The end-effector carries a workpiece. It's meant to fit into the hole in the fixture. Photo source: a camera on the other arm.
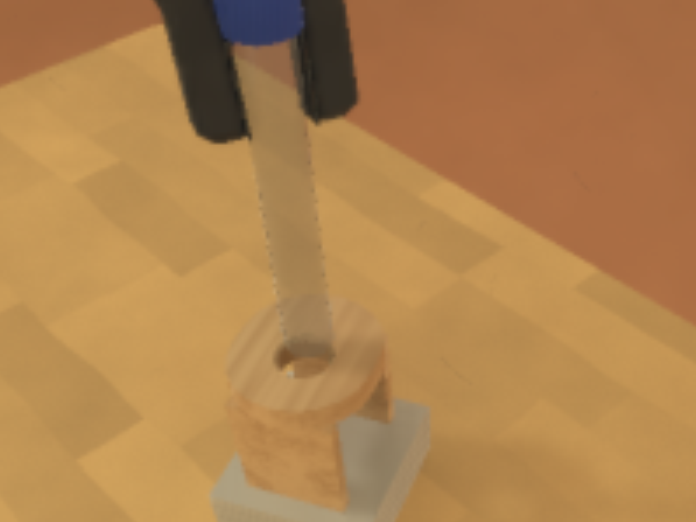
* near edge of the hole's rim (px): [307, 374]
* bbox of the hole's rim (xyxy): [277, 337, 331, 375]
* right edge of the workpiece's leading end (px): [331, 338]
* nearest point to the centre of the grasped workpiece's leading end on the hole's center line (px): [302, 344]
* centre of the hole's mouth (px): [304, 356]
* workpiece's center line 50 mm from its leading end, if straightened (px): [269, 104]
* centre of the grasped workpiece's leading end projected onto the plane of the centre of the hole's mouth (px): [311, 353]
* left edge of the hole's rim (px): [277, 360]
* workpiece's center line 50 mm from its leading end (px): [273, 103]
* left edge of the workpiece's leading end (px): [287, 344]
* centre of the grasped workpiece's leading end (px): [309, 341]

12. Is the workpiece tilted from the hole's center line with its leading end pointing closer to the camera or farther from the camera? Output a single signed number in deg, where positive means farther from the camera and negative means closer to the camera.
-0.1
